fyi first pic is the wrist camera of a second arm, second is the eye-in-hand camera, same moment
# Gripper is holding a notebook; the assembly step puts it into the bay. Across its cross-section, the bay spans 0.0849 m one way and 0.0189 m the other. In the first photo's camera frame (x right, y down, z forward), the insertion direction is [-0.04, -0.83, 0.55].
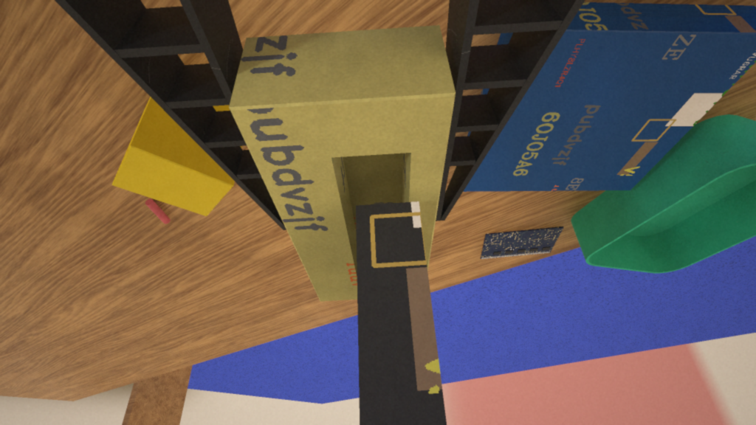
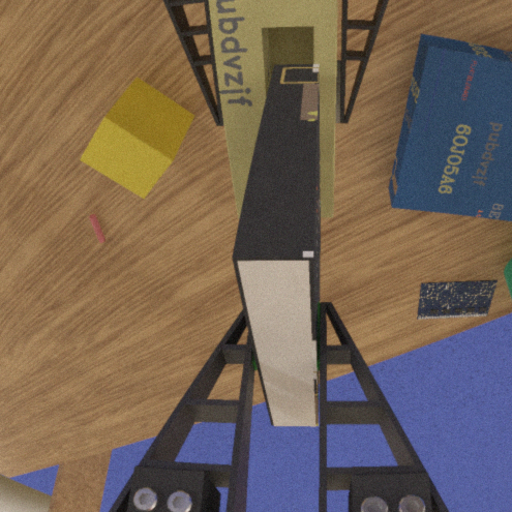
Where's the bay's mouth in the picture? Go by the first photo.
(378, 242)
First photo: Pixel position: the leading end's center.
(390, 268)
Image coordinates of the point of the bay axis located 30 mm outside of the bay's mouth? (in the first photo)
(383, 334)
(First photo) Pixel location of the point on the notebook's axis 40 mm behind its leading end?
(398, 394)
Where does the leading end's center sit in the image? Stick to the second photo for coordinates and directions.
(300, 155)
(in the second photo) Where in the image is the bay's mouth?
(291, 125)
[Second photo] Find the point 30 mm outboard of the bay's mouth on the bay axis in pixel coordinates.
(286, 164)
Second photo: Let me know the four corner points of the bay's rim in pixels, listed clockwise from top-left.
(261, 27), (313, 26), (315, 205), (274, 205)
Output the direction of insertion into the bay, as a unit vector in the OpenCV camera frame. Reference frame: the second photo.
[0.00, -0.78, 0.63]
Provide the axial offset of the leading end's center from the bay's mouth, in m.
0.004 m
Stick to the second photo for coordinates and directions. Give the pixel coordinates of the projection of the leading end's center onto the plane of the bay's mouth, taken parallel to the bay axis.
(300, 150)
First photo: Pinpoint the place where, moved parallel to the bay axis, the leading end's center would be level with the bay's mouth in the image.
(389, 258)
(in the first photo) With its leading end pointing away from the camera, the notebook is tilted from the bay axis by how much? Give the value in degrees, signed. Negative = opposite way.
-1.0
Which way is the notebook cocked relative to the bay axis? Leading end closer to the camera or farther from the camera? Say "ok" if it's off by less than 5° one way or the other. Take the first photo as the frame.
ok
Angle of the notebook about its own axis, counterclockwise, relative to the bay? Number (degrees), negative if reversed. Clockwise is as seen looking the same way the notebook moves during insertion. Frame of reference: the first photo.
0.3
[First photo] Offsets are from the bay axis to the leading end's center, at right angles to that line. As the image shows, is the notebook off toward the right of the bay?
Yes
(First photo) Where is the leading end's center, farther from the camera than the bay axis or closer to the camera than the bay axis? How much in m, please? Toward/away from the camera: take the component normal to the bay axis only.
farther, 0.012 m
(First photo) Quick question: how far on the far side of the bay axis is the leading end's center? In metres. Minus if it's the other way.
0.012
